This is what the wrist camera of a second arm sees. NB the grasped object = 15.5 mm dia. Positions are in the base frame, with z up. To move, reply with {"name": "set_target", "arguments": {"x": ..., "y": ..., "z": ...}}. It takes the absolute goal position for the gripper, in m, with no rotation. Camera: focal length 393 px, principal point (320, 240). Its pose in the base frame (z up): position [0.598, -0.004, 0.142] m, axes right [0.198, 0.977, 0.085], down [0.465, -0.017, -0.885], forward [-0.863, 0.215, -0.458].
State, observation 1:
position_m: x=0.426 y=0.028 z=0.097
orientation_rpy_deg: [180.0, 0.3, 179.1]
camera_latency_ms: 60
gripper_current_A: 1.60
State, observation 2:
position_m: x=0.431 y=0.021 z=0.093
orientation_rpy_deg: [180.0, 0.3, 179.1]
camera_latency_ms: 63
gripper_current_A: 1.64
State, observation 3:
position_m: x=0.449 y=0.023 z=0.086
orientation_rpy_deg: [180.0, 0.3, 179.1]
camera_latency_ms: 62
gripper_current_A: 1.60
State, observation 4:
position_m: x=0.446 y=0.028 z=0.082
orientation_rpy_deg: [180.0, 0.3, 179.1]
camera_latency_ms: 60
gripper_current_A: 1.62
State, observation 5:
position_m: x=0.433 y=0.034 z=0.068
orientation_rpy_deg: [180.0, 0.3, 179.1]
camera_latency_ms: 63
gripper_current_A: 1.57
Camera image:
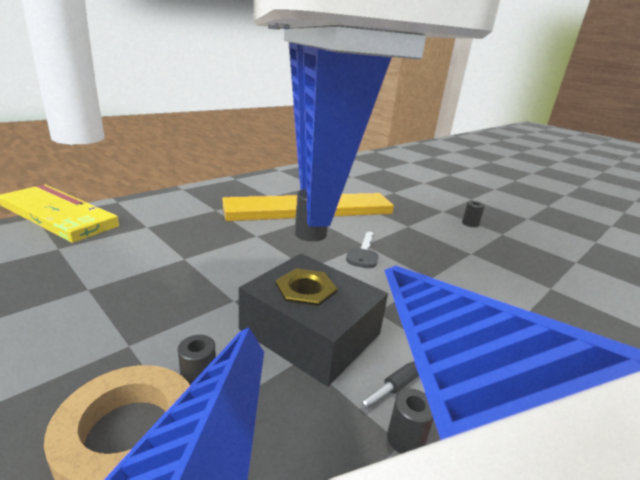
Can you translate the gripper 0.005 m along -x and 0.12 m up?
{"name": "set_target", "arguments": {"x": 0.428, "y": 0.034, "z": 0.188}}

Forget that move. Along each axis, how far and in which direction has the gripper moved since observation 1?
x=0.007 y=0.006 z=-0.029

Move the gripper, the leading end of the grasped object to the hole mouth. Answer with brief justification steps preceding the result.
Now at x=0.433 y=0.034 z=0.068
Move by x=0.000 y=0.000 z=-0.029
x: 0.433 + 0.000 = 0.433
y: 0.034 + 0.000 = 0.034
z: 0.068 - 0.029 = 0.039
So: {"name": "set_target", "arguments": {"x": 0.433, "y": 0.034, "z": 0.039}}

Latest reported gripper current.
1.57 A
